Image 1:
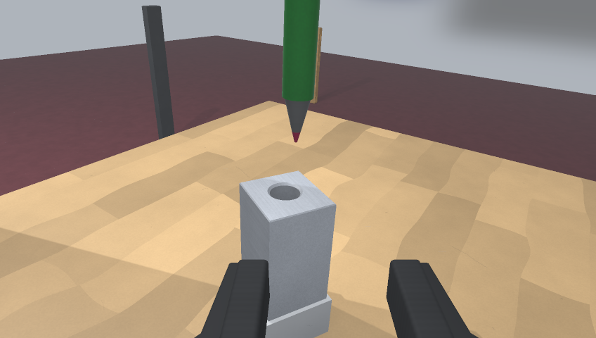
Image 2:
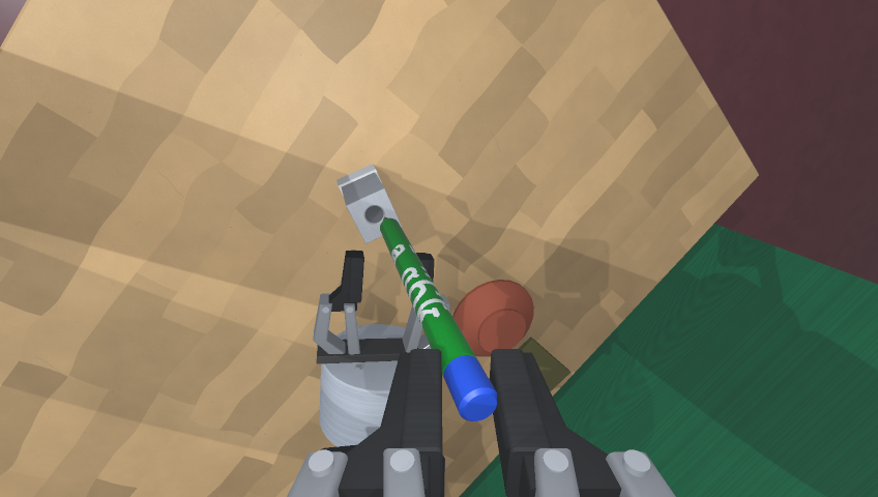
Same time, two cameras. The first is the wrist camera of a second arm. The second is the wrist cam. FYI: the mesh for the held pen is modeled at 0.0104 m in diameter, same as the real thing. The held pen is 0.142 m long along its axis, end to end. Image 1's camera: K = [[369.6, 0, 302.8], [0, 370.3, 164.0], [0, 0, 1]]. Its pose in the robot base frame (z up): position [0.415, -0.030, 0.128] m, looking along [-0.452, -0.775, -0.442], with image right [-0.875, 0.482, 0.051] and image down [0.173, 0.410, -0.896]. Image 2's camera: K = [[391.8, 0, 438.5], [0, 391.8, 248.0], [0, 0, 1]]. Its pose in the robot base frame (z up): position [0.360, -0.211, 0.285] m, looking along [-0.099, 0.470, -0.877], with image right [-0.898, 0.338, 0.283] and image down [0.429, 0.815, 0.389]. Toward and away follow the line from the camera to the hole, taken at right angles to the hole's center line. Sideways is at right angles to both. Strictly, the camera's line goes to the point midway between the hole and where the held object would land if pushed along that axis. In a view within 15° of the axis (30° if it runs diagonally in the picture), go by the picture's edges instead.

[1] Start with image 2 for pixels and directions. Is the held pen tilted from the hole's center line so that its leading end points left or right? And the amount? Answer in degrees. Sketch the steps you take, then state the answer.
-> Leading end at (384, 217)
50 mm back along its center line: (403, 253)
If it were straight, that would be at (403, 253)
The difference has a component of 0.0 px left
At about 2.25 px/mm, that's 0.0 / 2.25 = 0.0 mm
Its back end leans asin(0.0 / 50) = 0° that way
=> 0 deg

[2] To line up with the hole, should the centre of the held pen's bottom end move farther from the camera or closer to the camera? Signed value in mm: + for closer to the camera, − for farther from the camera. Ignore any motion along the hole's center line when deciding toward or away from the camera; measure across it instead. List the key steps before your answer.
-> Image 2: leading end at (384, 217), hole at (374, 215)
Image 1: leading end at (295, 141), hole at (285, 191)
Let g be the gap along the axis, d the offset away from image 2's camera, and s the offset to the right in image 2
s ≈ 4.6 mm
In image 2 it looks 3.6 mm out along the axis: 0.34 g + 0.94 d - 0.03 s = 3.6
In image 1 it looks 17.0 mm out along the axis: 0.86 g - 0.45 d + 0.23 s = 17.0
Solving: g = 17.3 mm, d = -2.3 mm
=> -2.3

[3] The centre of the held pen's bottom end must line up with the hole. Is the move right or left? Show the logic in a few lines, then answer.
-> Leading end at (384, 217), hole at (374, 215)
Gap along the axis ≈ 17.3 mm
Pushed straight in, it lands at (380, 208)
Its miss has a component of 7.8 px right
Scale that way ≈ 1.69 px/mm
Offset = 7.8 / 1.69 = 4.6 mm
=> left
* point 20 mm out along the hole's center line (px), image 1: (286, 138)
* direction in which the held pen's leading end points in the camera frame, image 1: [-0.05, 0.90, 0.44]
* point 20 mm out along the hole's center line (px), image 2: (379, 226)
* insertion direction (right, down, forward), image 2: [-0.28, -0.39, 0.88]
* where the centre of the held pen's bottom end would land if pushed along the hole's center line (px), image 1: (293, 185)
